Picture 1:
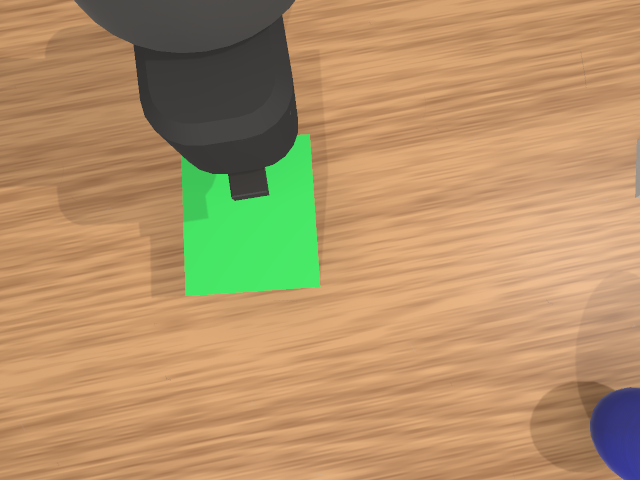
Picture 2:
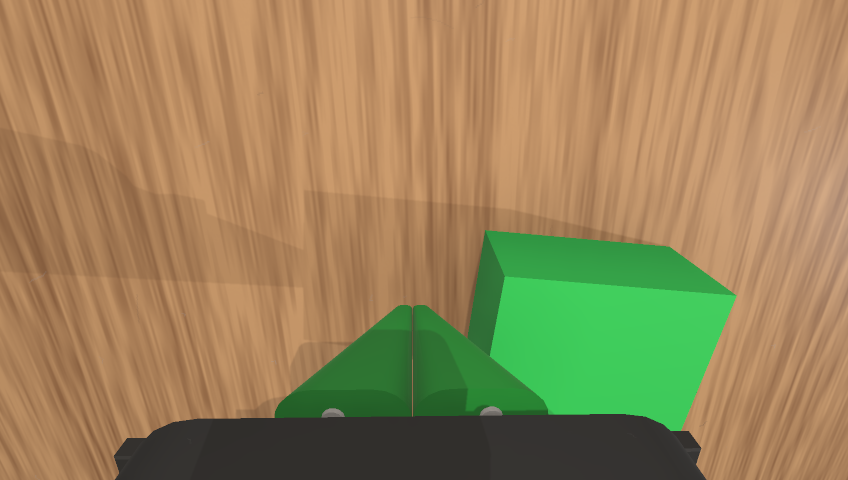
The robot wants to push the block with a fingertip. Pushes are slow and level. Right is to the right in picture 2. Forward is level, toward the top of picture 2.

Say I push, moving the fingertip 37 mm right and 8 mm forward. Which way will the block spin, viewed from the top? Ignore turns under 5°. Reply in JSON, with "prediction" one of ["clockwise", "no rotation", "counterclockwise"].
{"prediction": "clockwise"}

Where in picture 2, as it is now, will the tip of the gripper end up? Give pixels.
[516, 298]

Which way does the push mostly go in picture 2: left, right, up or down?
right

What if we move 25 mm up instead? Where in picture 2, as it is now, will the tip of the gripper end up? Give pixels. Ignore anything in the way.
[412, 360]

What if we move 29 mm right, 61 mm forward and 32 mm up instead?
[527, 174]

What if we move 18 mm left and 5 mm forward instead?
[363, 306]
